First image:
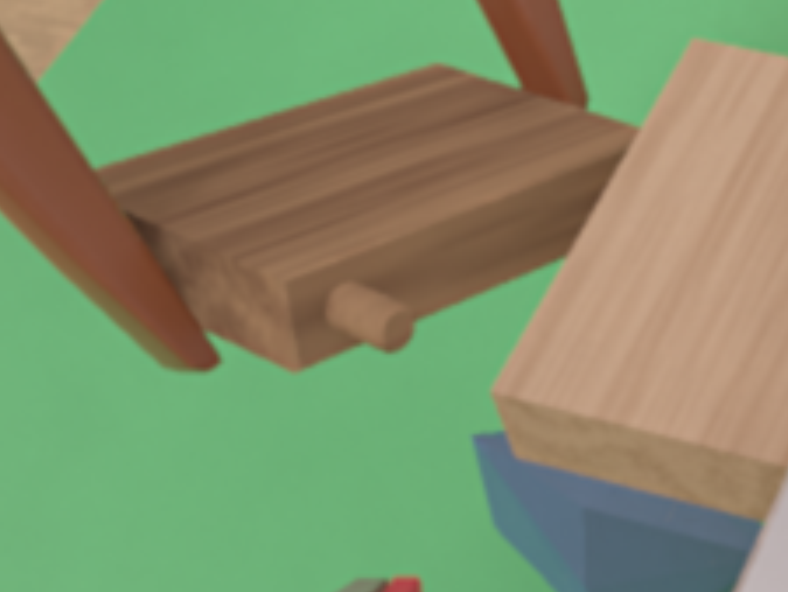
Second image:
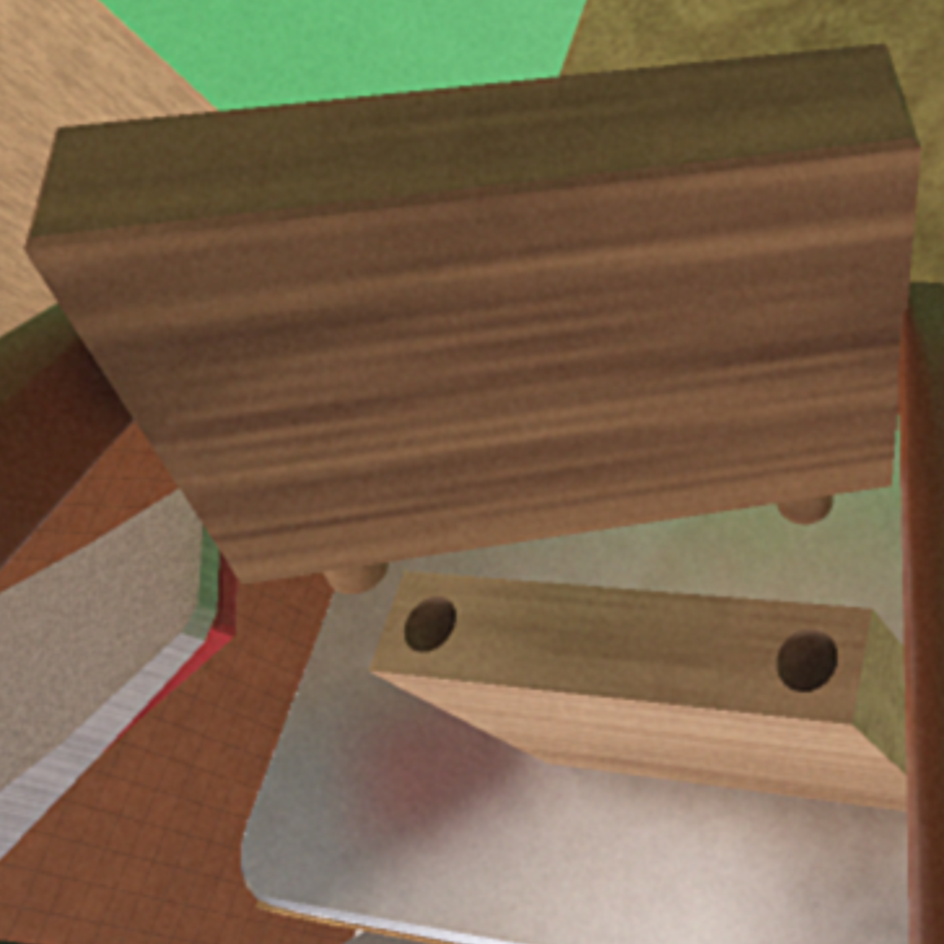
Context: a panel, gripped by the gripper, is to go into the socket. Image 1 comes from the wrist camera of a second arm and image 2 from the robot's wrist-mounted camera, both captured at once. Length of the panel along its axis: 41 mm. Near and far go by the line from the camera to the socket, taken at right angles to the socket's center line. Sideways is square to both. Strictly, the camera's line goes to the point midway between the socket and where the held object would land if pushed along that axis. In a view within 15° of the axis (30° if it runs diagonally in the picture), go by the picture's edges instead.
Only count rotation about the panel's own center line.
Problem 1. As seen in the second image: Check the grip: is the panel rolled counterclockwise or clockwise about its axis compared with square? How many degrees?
counterclockwise, 13°
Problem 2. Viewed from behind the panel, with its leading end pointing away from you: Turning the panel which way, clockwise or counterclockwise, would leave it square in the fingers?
clockwise
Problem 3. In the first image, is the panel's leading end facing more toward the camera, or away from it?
toward
